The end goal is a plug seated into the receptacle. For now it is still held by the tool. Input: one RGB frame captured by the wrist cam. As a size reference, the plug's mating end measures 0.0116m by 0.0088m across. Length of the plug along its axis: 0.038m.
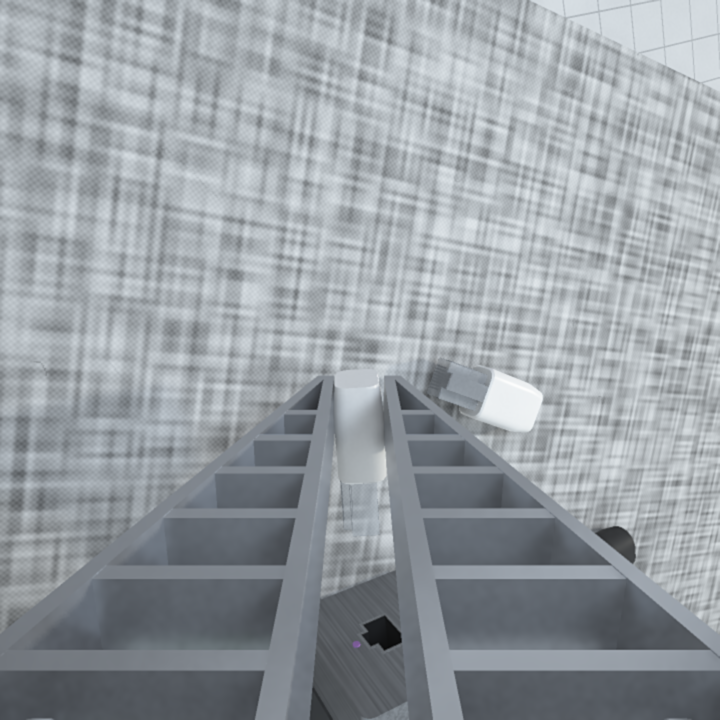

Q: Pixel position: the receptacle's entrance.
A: (384, 632)
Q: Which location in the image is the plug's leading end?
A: (365, 523)
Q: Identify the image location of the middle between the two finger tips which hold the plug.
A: (359, 402)
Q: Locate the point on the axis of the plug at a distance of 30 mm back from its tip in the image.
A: (358, 411)
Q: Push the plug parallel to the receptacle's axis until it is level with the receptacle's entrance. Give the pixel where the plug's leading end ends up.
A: (377, 640)
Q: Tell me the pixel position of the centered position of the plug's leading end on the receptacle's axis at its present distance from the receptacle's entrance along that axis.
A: (373, 517)
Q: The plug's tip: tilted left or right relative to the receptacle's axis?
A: Left
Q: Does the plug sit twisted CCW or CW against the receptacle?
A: It sits twisted 27° CW.
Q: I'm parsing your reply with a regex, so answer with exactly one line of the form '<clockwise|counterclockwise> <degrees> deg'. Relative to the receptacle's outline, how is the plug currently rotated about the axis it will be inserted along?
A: clockwise 27 deg
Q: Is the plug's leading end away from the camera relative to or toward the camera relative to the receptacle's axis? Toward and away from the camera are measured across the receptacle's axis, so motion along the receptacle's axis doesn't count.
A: Toward
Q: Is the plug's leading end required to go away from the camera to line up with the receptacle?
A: Yes
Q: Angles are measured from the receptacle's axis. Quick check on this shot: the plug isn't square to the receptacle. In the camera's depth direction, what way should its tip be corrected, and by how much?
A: Toward the camera, 2°
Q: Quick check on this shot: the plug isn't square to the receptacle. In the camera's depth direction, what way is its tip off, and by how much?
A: Away from the camera, 2°
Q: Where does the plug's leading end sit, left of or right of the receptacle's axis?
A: Left
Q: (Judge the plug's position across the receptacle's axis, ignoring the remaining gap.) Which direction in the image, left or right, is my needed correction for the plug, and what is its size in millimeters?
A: Right, 2.1 mm
